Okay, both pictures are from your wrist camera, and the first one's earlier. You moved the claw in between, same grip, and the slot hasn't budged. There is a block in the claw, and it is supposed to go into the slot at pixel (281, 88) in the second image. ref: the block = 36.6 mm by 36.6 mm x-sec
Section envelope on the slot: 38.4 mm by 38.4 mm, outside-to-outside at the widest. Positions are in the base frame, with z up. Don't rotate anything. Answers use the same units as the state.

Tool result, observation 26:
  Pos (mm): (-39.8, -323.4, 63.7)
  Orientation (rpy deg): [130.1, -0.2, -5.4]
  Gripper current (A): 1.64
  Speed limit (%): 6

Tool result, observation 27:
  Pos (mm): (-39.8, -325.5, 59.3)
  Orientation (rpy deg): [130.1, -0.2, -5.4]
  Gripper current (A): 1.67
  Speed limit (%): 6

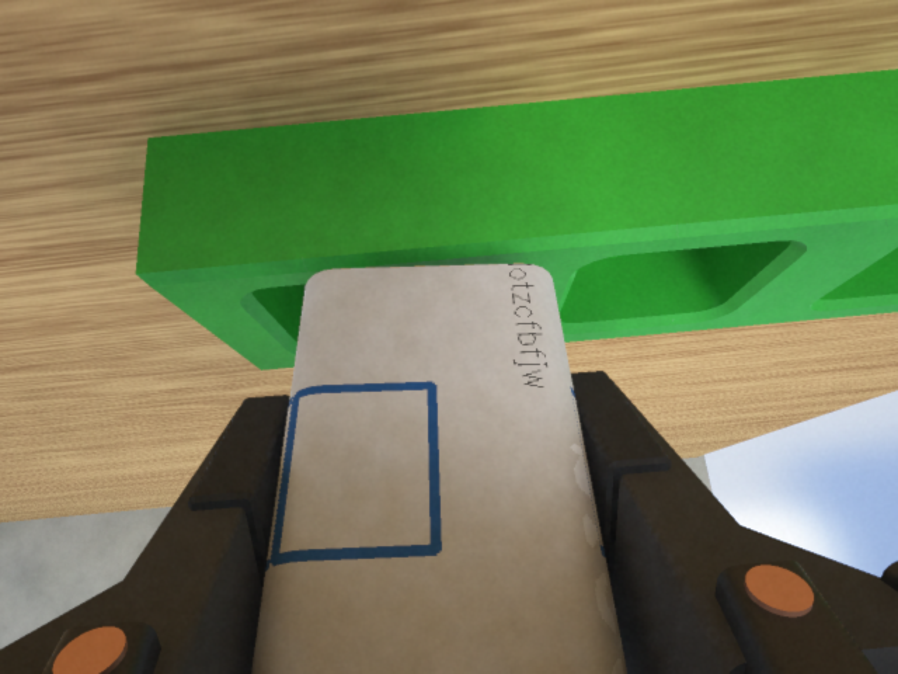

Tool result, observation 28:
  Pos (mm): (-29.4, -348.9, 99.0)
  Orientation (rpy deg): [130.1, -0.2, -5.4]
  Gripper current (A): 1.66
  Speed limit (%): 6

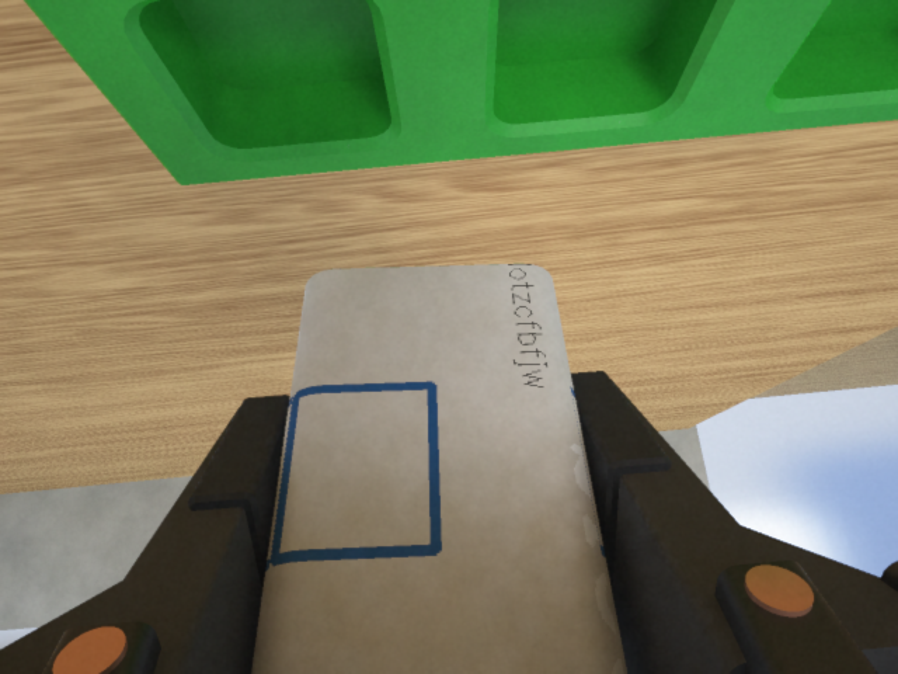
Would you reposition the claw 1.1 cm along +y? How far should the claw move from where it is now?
(0.0, 11.0, 0.0)
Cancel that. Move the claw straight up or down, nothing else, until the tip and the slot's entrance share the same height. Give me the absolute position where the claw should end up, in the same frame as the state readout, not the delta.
(-29.4, -348.9, 48.5)
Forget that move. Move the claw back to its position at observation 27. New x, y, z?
(-39.8, -325.5, 59.3)
